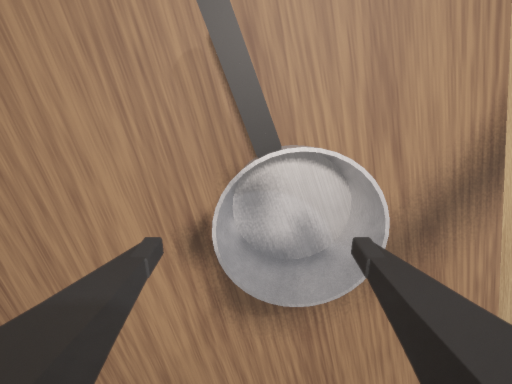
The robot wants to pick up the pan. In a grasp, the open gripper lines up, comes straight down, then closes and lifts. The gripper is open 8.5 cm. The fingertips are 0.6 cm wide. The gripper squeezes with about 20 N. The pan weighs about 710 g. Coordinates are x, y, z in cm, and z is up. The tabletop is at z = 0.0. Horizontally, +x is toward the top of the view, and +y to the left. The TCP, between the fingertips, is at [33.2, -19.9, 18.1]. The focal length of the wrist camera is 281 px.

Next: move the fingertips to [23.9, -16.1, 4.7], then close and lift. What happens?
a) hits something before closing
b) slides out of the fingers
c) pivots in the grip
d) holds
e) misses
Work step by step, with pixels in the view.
Open fingertips: [177, 260] and [261, 260]
Their height above the table: 4.7 cm
Way in: clear.
The fingers overlap it by 2.2 cm from their tips.
Width at the pads: 1.0 cm
Once gripped, the pads press on it about 25° from head-on.
Weight: about 710 g
Center of mass: [292, 209], 7.7 cm horizontally from the middle of where it's gripped
That's more twist than the pads can resist.
Answer: c
